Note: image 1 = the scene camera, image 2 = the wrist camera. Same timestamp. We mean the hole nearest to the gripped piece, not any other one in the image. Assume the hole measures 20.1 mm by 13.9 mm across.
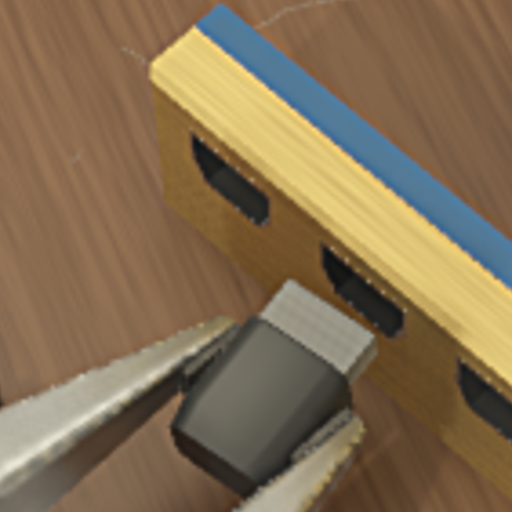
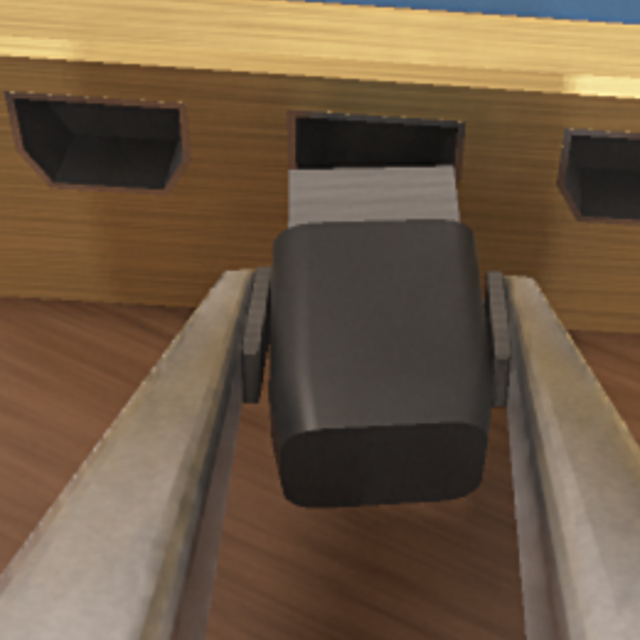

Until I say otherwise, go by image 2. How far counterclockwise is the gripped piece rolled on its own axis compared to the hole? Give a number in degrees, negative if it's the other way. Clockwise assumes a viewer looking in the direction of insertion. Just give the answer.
0
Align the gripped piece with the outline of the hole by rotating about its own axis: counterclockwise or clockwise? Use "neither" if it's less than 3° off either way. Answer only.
neither
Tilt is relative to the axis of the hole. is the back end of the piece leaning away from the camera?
yes
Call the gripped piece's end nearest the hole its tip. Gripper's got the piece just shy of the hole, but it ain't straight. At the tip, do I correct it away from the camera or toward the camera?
Away
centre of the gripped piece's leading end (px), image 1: [335, 321]
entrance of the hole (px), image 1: [362, 296]
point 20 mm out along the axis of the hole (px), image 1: [285, 365]
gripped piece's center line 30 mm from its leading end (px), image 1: [235, 445]
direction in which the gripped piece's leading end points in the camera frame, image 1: [0.60, -0.77, 0.22]
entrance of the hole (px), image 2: [375, 163]
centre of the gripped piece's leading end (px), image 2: [370, 203]
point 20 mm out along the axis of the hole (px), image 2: [361, 280]
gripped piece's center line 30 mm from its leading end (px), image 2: [381, 421]
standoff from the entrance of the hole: 7 mm
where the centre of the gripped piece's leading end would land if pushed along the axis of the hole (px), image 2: [375, 163]
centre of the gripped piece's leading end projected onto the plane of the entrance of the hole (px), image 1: [362, 296]
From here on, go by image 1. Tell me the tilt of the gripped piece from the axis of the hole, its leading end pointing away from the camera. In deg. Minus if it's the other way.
-3
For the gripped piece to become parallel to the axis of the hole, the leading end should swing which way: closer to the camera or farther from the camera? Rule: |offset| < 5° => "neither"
neither
